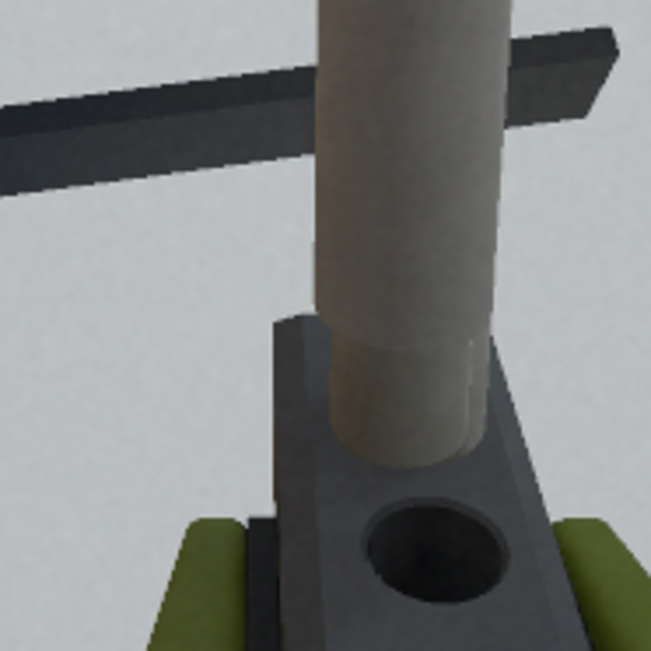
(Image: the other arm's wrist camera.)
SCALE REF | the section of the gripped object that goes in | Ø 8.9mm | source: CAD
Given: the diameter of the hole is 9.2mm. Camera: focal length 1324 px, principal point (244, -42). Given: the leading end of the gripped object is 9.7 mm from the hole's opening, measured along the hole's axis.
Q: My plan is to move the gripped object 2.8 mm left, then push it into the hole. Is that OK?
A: No. That move goes the wrong way. Move the gripped object 2.8 mm right. Then push it straight in.

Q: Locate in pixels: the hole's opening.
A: (435, 547)

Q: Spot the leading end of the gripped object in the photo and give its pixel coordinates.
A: (398, 426)

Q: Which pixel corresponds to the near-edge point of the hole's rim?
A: (433, 597)

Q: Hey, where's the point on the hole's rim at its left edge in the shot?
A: (367, 539)

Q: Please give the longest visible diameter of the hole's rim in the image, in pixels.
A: 137

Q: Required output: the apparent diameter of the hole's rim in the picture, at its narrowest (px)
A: 95

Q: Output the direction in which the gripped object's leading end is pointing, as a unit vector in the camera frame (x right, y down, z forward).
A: [0.00, 0.96, 0.27]

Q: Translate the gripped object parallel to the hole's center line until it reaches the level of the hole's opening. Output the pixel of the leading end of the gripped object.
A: (393, 547)

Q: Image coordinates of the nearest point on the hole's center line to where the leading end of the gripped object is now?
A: (441, 426)
